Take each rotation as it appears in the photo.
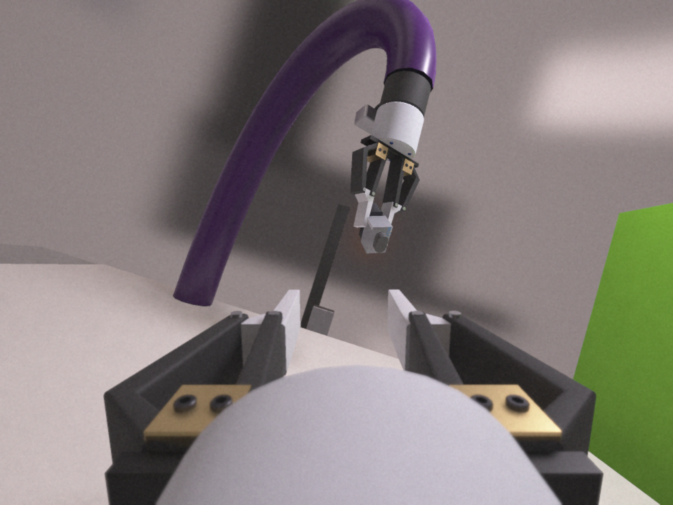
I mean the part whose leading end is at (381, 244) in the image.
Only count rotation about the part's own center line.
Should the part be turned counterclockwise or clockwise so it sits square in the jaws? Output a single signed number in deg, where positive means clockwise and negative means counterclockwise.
24
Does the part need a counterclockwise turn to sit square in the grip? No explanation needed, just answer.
no
